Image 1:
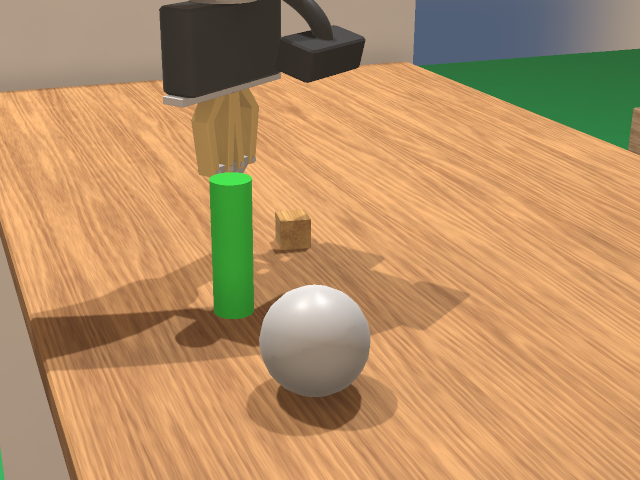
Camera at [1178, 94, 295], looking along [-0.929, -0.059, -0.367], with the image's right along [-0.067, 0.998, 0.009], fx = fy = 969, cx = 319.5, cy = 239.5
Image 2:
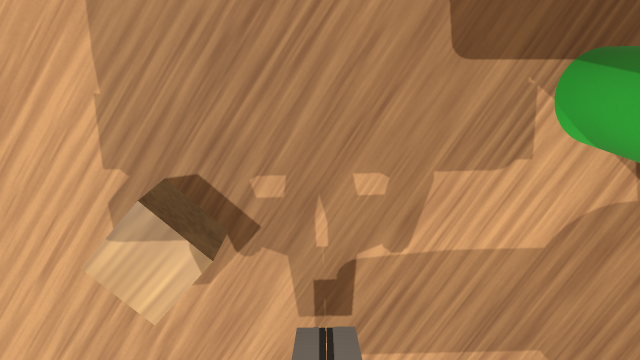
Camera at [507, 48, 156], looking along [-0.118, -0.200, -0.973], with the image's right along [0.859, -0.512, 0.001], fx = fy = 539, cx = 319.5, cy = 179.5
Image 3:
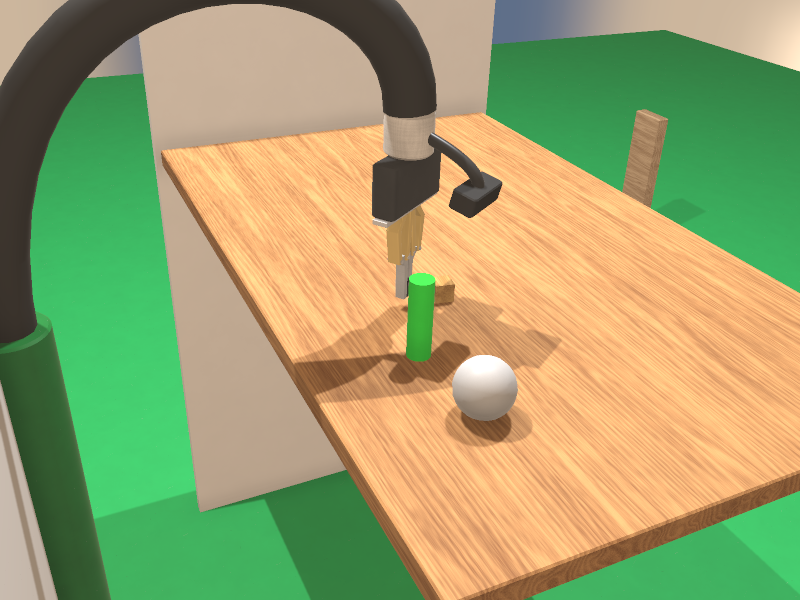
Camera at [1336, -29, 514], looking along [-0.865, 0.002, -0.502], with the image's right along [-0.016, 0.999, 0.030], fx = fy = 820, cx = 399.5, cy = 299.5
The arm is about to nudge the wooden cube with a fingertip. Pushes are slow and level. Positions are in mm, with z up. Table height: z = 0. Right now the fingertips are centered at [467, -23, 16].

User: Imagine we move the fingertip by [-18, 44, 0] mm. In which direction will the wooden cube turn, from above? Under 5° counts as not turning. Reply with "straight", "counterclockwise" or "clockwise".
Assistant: counterclockwise

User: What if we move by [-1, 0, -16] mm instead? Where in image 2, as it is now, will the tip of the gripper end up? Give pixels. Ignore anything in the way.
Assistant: [323, 320]
